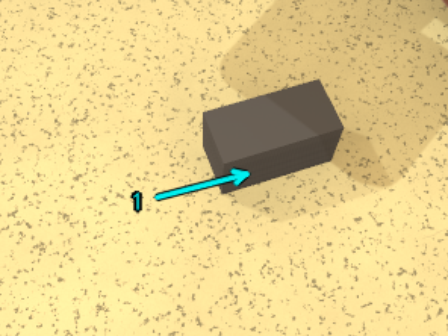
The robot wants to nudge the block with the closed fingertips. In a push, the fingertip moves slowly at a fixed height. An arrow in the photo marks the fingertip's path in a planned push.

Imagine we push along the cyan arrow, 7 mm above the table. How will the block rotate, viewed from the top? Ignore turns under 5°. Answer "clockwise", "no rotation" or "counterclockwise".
counterclockwise
